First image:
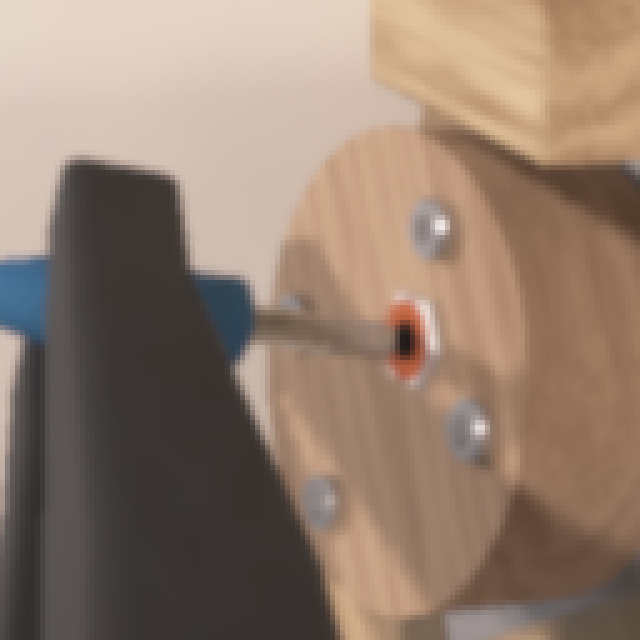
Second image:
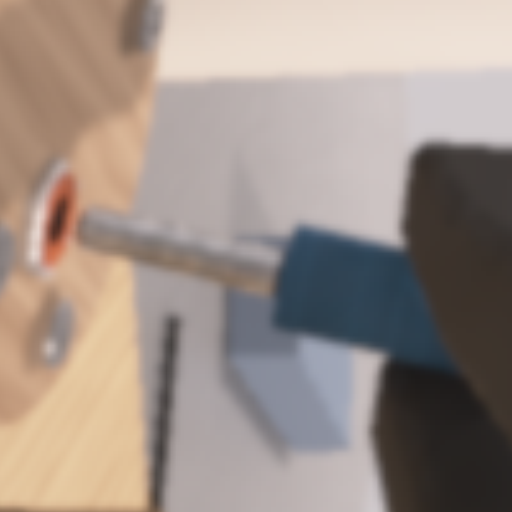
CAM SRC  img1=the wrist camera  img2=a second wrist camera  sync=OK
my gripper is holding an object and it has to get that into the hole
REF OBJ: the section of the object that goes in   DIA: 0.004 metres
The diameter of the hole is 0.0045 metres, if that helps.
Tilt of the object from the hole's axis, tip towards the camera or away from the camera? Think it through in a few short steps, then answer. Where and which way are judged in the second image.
If it were straight, the object would be seen about 73° from end-on
It's seen about 80° from end-on
Its rear end leans 80 - 73 = 7° away from the camera, so its tip points towards the camera
Answer: Towards
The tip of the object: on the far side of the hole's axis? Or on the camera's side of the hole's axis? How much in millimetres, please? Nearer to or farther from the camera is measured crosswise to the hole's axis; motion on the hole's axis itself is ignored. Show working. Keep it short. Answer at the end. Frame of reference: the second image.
The second image: tip at (79, 225), hole at (58, 219)
The first image: tip at (390, 341), hole at (405, 340)
Let g be the gap along the axis, d the offset away from the second image's camera, and s the offset downward in the second image
s ≈ 0.0 mm
In the second image it looks 1.9 mm out along the axis: 0.95 g + 0.31 d = 1.9
In the first image it looks 0.1 mm across the axis (down is positive): -0.85 d - 0.53 s = 0.1
Solving: g = 2.0 mm, d = -0.1 mm
Answer: Camera's side, 0.1 mm
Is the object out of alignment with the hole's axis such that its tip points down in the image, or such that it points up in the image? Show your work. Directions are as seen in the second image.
Tip at (79, 225)
20 mm back along its center line: (307, 280)
If it were straight, that would be at (305, 272)
The difference has a component of 8.2 px down in the image
At about 12.01 px/mm, that's 8.2 / 12.01 = 0.7 mm
Its rear end leans asin(0.7 / 20) = 2° that way, so its tip points up in the image
Answer: Up
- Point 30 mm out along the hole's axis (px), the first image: (145, 346)
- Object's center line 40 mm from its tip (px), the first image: (27, 296)
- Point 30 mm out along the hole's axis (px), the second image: (400, 290)
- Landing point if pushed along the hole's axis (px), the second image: (57, 220)
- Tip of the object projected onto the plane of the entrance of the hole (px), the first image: (406, 340)
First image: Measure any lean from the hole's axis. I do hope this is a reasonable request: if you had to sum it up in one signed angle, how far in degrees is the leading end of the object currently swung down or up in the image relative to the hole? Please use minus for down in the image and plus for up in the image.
-7°
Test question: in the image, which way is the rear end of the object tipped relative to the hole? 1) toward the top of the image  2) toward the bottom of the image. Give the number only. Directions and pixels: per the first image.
1
